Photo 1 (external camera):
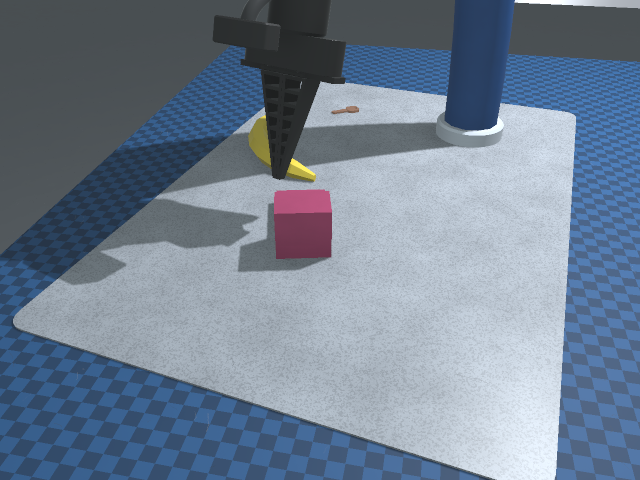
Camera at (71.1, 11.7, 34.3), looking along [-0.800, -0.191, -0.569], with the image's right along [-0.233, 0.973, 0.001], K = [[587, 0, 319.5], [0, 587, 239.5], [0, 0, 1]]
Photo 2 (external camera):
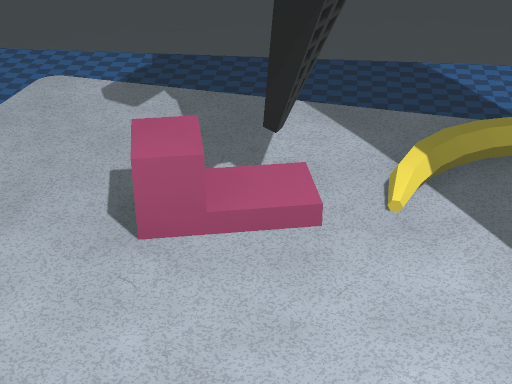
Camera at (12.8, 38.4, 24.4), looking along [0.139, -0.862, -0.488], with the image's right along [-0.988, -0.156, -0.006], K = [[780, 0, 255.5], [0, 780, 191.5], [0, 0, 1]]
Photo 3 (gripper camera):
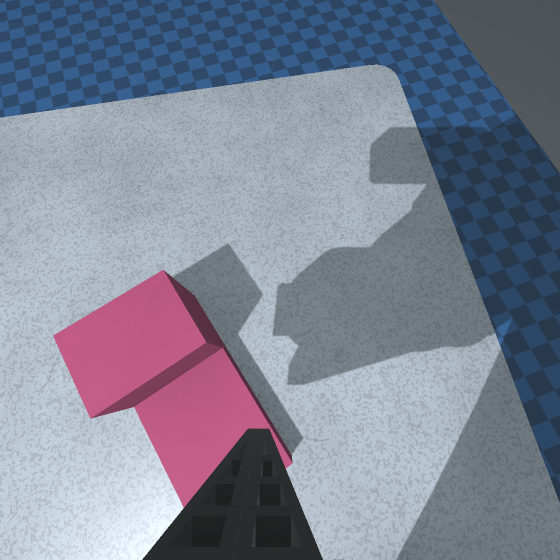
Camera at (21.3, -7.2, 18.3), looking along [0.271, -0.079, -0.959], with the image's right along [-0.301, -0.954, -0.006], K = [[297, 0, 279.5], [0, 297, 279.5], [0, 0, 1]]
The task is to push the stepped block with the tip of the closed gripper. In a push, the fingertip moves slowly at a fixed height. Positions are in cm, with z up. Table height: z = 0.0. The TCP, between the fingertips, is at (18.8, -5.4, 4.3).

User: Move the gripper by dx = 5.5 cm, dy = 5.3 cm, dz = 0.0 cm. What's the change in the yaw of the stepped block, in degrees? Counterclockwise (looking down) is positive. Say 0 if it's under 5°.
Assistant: 0

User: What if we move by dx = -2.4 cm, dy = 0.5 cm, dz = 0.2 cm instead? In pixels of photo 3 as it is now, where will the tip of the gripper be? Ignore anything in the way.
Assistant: (262, 508)

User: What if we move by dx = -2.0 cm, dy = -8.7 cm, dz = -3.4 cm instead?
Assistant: (427, 411)

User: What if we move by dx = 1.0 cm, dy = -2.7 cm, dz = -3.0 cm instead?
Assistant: (305, 390)

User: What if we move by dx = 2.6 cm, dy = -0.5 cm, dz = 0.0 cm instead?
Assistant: (252, 374)

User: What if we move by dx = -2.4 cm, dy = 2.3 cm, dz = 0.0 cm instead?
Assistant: (220, 523)
